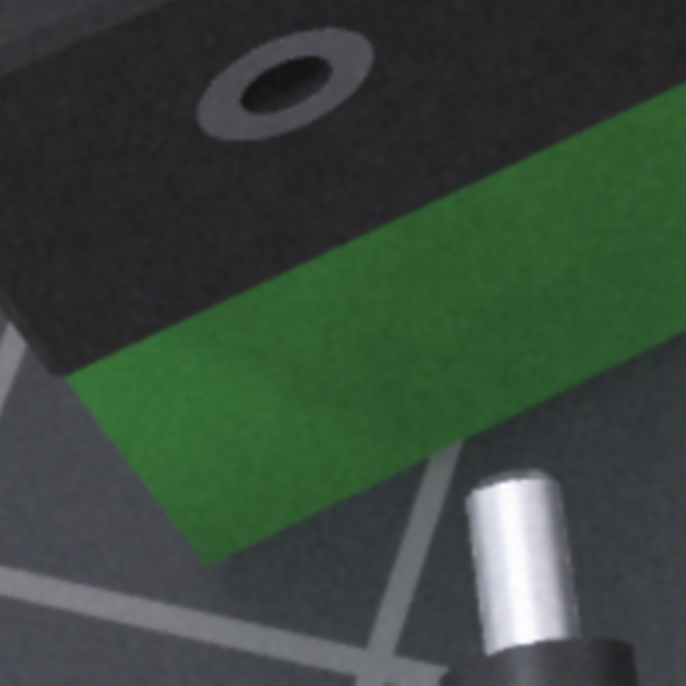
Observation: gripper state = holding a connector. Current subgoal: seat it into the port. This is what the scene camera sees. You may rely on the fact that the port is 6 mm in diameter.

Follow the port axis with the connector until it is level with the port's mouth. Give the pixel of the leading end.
(324, 82)
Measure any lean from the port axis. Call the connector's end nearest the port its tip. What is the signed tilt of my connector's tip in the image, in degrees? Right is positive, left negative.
17°
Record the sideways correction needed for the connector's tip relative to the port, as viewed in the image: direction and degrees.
Left, 17°
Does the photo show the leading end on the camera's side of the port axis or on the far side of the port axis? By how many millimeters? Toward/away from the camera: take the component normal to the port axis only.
Far side, 1.8 mm
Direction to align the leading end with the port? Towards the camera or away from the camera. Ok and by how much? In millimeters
Towards, 1.8 mm
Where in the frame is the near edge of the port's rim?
(276, 64)
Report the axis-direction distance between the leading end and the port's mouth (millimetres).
29.4 mm
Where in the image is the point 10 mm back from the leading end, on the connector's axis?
(533, 648)
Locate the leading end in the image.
(511, 479)
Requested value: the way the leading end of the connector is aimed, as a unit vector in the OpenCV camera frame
[-0.19, -0.89, 0.40]
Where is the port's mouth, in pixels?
(286, 85)
